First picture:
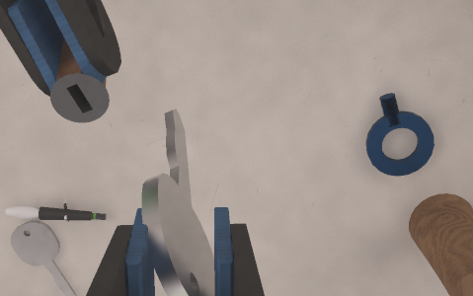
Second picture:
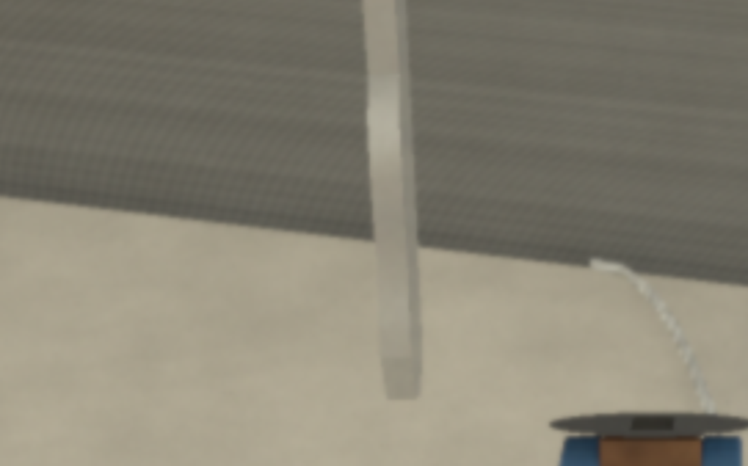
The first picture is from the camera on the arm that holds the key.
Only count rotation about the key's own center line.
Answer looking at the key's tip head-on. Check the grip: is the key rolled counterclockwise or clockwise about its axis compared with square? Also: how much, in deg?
clockwise, 23°
